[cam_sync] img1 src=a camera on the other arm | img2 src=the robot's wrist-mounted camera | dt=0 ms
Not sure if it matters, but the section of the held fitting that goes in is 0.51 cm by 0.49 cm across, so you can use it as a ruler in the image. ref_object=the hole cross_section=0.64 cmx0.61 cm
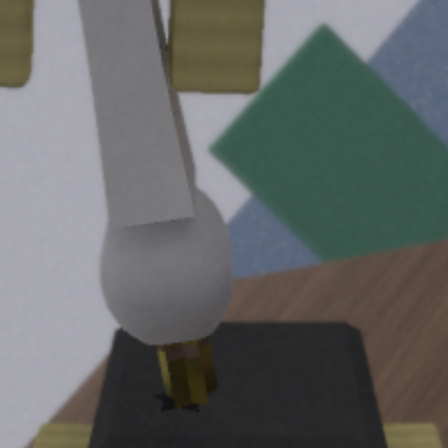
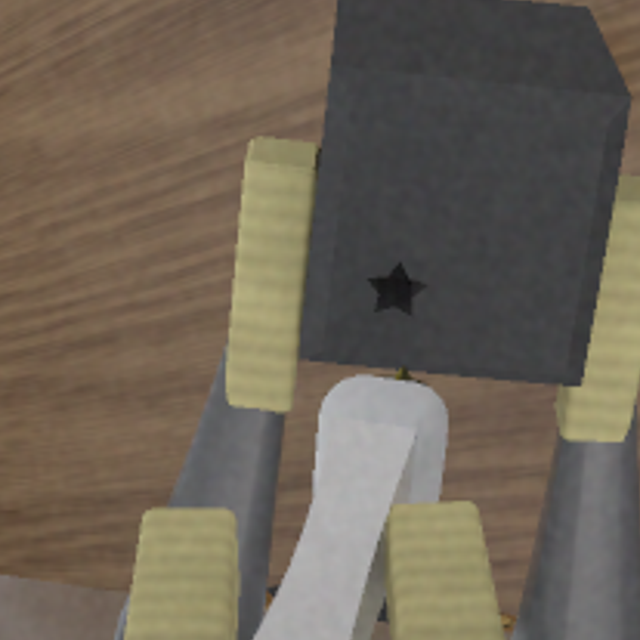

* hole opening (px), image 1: [180, 399]
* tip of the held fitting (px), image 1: [192, 396]
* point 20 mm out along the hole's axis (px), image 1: [177, 221]
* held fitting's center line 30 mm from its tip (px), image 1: [137, 100]
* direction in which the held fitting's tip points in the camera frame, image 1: [0.15, 0.97, 0.21]
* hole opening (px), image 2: [396, 290]
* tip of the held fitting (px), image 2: [402, 386]
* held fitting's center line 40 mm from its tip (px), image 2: [330, 606]
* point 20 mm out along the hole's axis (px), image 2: [397, 380]
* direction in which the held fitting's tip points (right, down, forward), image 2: [0.19, -0.21, 0.96]
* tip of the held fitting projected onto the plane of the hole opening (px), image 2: [401, 364]
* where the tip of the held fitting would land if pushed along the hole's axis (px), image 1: [193, 439]
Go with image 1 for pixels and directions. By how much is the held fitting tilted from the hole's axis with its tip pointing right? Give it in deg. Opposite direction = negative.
9
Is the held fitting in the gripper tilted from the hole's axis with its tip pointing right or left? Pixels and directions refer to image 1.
right
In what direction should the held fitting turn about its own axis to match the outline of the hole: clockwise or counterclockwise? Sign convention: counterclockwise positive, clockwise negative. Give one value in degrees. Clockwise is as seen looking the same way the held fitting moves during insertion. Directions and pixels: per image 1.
-2
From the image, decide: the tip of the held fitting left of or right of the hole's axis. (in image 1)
right
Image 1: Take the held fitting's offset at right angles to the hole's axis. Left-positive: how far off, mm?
-1 mm
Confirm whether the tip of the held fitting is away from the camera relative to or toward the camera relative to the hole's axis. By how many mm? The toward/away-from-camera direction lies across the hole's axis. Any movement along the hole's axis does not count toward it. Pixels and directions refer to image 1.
toward, 8 mm
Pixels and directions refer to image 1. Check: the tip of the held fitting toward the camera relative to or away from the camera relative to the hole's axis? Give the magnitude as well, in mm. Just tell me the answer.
toward, 8 mm
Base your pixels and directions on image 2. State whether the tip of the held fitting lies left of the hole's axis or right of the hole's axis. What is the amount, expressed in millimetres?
0 mm
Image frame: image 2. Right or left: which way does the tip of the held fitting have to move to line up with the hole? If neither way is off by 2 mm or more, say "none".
none
